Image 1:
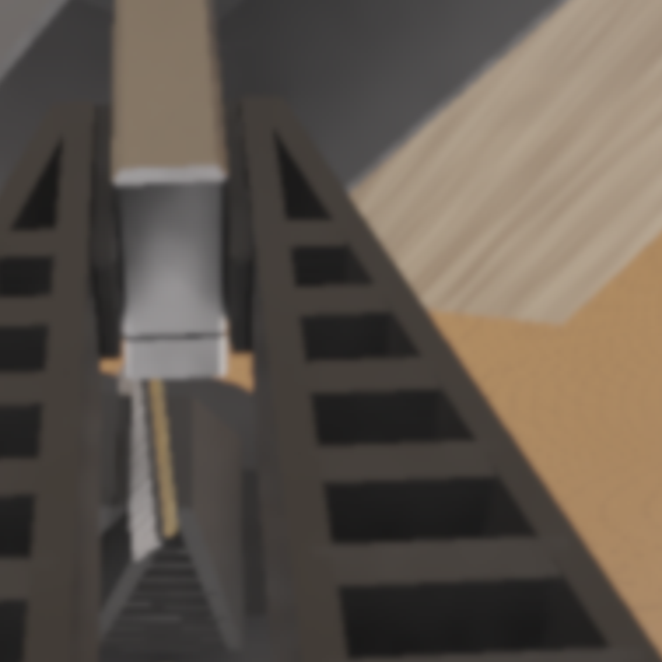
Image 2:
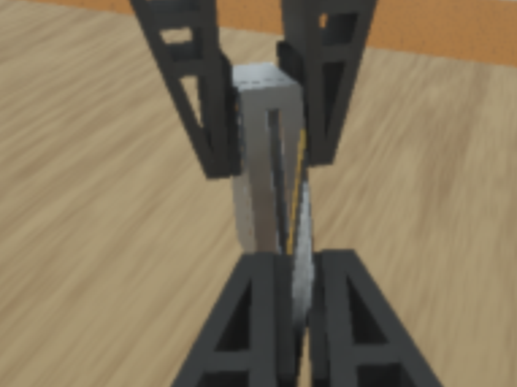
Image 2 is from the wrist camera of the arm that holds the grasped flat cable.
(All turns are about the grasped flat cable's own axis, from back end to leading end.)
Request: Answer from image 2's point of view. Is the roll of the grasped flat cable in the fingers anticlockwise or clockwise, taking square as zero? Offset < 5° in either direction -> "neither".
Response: clockwise
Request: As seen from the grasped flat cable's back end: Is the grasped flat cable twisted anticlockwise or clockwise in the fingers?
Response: clockwise
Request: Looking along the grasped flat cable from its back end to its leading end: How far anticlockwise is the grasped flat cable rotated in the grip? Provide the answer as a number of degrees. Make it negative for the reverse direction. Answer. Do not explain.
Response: -7
